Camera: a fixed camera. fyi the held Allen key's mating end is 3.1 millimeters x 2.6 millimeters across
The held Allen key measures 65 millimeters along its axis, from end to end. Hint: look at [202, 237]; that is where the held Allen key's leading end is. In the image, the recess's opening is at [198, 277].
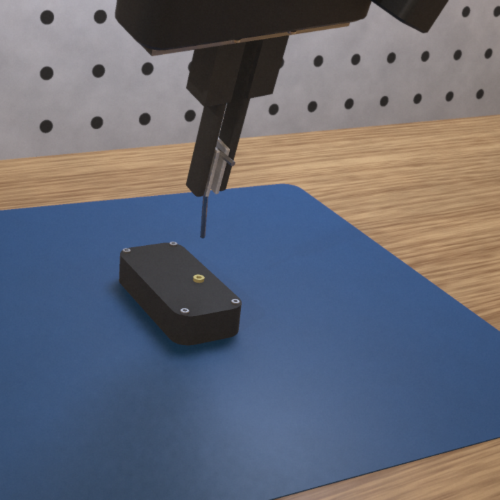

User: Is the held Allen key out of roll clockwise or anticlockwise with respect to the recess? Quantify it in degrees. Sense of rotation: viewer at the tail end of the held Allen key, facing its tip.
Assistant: Hard to tell from this view: somewhere between 61 degrees clockwise and 28 degrees anticlockwise. A closer look or another angle would help.
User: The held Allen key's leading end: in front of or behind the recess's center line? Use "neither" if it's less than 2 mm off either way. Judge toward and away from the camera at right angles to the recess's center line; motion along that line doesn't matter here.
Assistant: in front
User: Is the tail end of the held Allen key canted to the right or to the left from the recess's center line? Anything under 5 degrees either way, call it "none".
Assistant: none
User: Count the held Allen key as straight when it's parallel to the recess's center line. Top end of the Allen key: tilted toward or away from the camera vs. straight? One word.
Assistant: toward
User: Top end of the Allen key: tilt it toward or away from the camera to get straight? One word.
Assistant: away
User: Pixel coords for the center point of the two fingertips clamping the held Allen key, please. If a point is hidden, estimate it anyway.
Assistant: [205, 188]
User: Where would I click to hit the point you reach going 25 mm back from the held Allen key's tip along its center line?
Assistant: [205, 202]
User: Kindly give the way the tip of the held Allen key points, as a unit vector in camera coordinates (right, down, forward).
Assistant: [-0.09, 0.79, 0.61]
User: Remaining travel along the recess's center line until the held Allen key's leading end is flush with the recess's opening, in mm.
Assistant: 29.3 mm
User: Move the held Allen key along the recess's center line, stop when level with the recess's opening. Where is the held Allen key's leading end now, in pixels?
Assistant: [198, 281]
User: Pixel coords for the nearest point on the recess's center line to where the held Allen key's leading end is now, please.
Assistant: [202, 233]
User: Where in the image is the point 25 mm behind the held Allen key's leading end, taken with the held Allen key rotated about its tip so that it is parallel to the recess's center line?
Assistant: [206, 197]
